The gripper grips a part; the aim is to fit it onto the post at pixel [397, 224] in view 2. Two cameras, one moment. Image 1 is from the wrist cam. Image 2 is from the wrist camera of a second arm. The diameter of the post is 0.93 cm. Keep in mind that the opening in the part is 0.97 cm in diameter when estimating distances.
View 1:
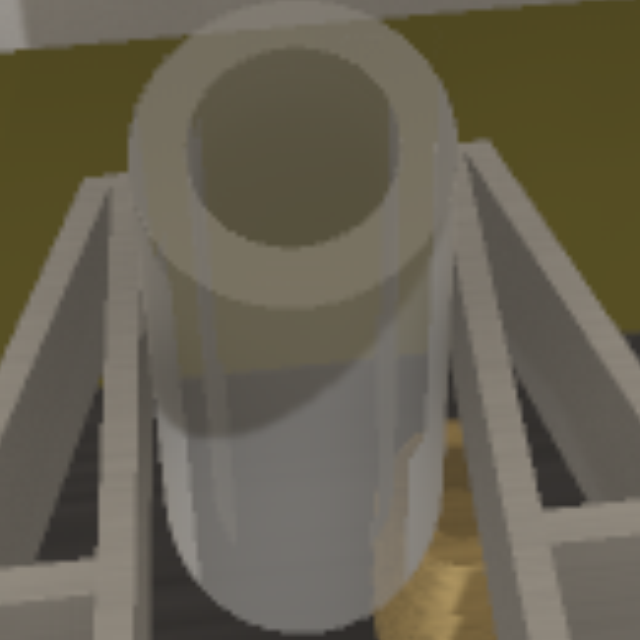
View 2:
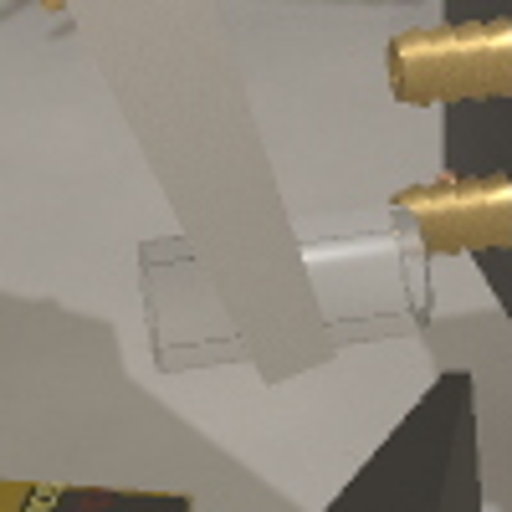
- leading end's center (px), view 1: (304, 477)
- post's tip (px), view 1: (459, 490)
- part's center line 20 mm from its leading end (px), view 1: (297, 273)
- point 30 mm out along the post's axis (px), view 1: (478, 166)
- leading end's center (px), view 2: (414, 268)
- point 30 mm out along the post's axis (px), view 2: (145, 260)
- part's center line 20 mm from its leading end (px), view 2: (243, 293)
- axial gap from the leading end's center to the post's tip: 0.1 mm
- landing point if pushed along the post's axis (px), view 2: (416, 268)
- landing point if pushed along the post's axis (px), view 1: (304, 479)
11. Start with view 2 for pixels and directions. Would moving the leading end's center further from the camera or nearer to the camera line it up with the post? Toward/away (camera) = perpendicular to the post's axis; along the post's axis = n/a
further
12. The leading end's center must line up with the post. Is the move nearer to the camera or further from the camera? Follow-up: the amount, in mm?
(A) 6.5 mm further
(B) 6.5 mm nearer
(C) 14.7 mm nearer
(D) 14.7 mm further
A
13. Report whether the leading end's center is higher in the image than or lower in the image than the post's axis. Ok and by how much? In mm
5.3 mm lower
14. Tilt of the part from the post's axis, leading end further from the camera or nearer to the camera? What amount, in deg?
0°
